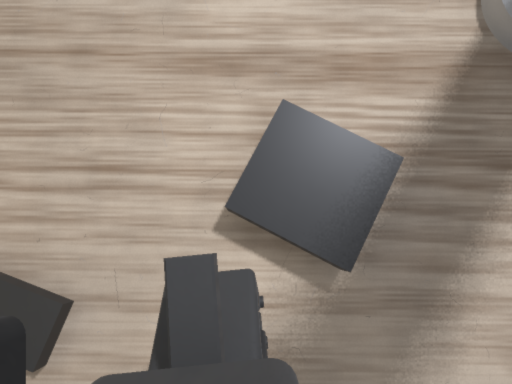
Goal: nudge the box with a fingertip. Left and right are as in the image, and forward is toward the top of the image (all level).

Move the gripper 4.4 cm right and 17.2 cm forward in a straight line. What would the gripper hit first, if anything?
The box
